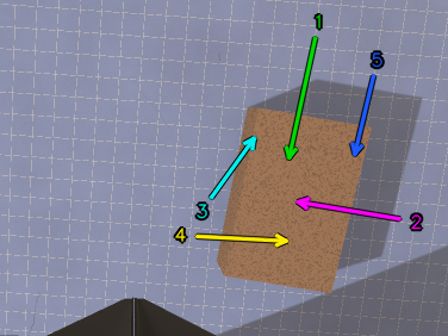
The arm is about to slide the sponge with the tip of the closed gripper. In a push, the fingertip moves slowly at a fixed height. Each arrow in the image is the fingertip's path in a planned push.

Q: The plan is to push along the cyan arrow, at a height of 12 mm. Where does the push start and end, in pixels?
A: From (211, 197) to (254, 138)

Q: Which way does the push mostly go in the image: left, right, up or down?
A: up

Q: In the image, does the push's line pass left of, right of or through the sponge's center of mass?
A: Left of it

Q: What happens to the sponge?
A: It slides, and turns clockwise by about 15° (seen from above).
